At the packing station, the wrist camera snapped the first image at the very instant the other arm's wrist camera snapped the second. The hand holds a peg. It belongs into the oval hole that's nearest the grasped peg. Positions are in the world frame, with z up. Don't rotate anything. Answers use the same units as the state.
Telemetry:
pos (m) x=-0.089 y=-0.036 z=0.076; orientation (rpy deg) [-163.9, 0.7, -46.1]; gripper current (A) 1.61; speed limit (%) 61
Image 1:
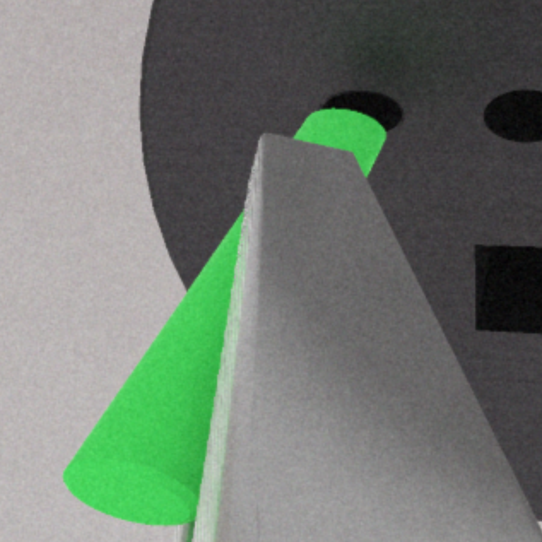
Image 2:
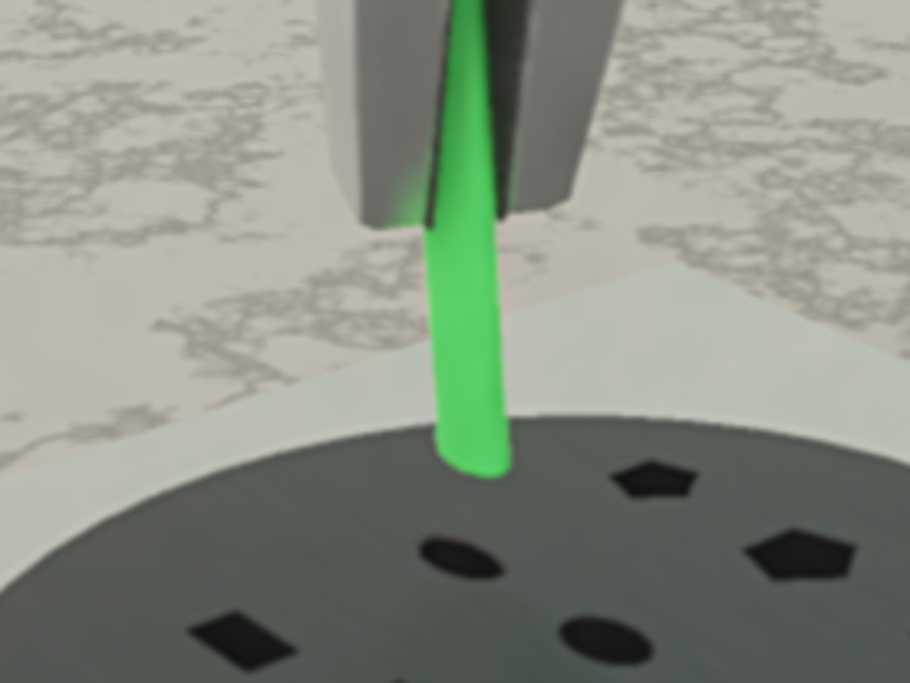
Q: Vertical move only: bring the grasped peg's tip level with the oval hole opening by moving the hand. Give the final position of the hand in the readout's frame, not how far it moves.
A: x=-0.089 y=-0.036 z=0.067
